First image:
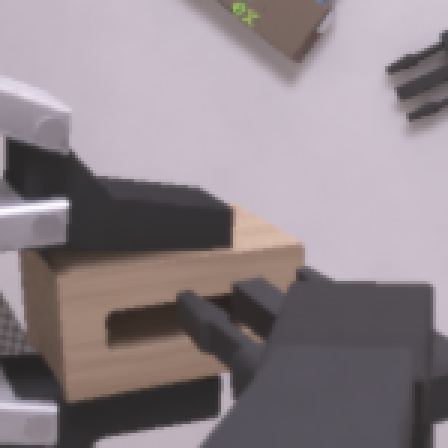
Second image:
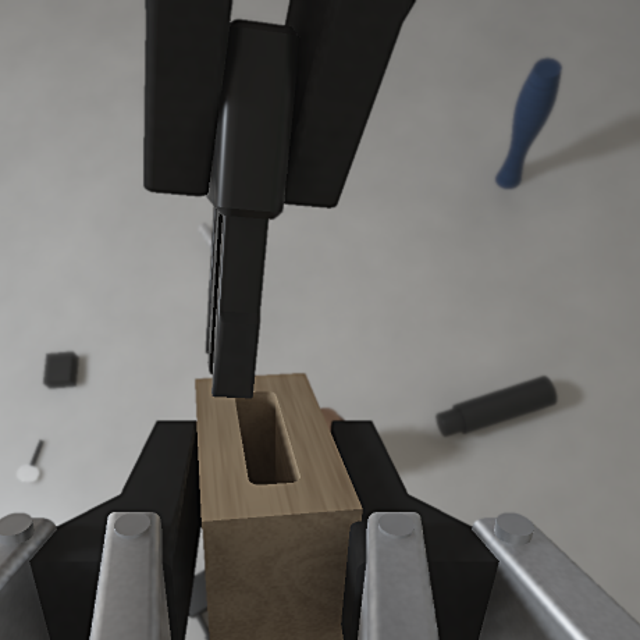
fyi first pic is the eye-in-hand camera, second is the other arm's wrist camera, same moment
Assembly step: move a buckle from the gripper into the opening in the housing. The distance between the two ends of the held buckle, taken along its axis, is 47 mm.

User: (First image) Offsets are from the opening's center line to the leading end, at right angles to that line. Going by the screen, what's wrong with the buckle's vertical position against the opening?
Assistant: It's high

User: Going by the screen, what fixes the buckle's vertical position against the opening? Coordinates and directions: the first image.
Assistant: Bring it lower

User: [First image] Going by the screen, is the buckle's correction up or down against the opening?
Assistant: The correction is down on the screen.

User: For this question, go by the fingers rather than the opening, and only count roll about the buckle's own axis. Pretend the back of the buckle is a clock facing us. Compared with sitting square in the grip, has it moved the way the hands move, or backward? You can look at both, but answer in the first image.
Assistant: It has moved the way the hands move, 2.8°.

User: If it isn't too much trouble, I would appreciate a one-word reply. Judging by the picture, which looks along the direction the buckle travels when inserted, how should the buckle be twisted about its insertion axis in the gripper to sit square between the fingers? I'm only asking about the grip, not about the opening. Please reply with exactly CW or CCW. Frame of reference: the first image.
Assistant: CCW

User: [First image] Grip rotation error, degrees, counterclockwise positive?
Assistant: -2.8°

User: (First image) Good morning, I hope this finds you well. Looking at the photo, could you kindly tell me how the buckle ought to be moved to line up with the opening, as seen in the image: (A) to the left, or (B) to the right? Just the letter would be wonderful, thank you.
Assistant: A

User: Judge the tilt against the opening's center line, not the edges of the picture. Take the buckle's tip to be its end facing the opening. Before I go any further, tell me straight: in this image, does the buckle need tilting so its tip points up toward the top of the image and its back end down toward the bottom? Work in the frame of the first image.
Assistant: No

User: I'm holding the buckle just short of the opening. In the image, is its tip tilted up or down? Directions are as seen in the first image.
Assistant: Up

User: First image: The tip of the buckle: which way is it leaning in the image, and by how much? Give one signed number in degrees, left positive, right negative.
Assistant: 6.8°
